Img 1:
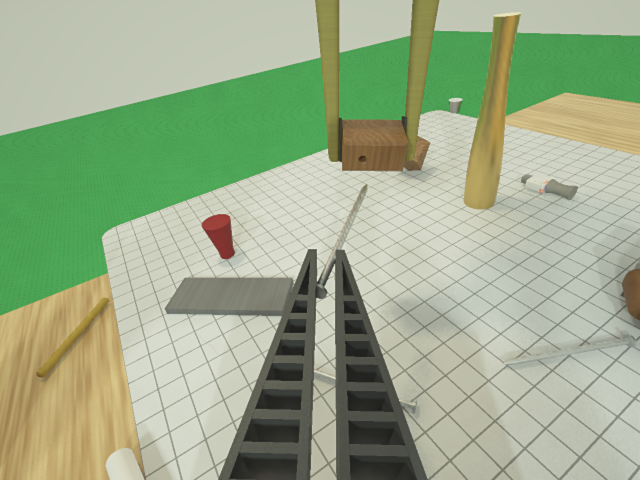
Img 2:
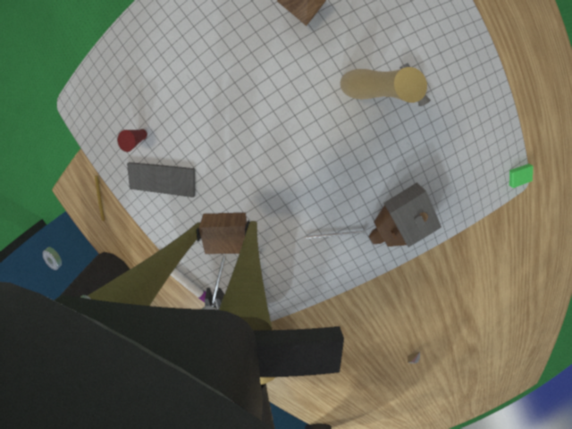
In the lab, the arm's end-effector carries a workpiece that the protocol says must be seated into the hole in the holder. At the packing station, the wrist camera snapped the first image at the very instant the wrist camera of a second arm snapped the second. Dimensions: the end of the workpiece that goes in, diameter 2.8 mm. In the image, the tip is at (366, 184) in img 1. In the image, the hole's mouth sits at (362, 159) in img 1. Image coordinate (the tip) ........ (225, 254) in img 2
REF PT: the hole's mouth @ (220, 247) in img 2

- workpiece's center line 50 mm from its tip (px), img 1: (329, 265)
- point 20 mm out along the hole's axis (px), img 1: (365, 185)
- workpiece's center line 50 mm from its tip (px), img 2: (214, 295)
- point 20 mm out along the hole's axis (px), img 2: (224, 268)
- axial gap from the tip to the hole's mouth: 11.2 mm
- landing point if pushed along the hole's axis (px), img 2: (223, 241)
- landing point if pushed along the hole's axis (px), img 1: (365, 170)
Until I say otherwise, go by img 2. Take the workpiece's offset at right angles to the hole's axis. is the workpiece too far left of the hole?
no
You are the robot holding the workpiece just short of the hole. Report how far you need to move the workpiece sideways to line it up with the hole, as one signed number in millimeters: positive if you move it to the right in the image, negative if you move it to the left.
-2.6 mm
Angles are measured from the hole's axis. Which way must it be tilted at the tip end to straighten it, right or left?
left
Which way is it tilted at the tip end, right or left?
right
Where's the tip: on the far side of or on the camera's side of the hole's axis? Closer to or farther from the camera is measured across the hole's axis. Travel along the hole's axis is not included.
far side
